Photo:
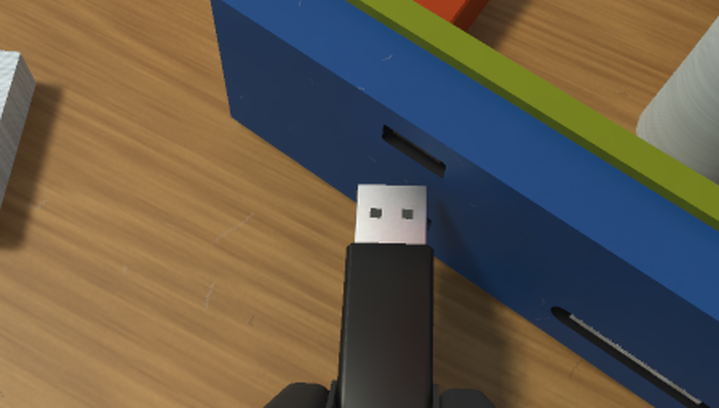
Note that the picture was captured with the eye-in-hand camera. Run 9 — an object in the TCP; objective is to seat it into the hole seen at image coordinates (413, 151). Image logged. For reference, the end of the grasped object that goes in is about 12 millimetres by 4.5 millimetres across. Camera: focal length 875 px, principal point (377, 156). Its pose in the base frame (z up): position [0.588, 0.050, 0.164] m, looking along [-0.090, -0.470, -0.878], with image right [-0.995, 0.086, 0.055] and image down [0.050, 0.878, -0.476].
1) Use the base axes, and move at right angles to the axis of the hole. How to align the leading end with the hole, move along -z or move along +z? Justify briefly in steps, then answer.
Move right ≈ -1.5 mm, along [-0.74, 0.64, -0.23]
Move farther from the camera ≈ -8.0 mm, along [0.17, -0.15, -0.97]
z: -1.5 × -0.23 + -8.0 × -0.97 = 8.1 mm
Final answer: +z

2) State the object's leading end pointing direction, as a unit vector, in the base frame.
[-0.13, -0.99, -0.05]

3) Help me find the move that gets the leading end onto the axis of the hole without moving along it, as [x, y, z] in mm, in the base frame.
[-0.3, 0.3, 8.1]

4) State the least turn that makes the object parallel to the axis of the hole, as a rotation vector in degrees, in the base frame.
[-2, 2, -33]

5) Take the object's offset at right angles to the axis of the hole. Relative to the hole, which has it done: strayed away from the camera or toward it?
away

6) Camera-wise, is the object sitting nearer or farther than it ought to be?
farther

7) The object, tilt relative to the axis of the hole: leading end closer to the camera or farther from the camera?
farther

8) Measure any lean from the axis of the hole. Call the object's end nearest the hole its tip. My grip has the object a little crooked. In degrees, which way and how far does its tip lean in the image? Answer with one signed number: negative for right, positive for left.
31°

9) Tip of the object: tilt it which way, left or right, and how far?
31° to the right

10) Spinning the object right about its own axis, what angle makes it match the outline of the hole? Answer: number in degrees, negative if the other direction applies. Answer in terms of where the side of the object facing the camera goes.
5

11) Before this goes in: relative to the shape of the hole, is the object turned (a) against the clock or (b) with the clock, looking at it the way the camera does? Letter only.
a
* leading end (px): (392, 190)
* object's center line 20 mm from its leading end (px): (388, 298)
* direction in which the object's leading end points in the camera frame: [0.04, -0.85, 0.52]
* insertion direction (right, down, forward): [0.59, -0.70, 0.41]
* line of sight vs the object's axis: 61°
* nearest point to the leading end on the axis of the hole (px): (398, 170)
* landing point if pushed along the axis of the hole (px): (407, 172)
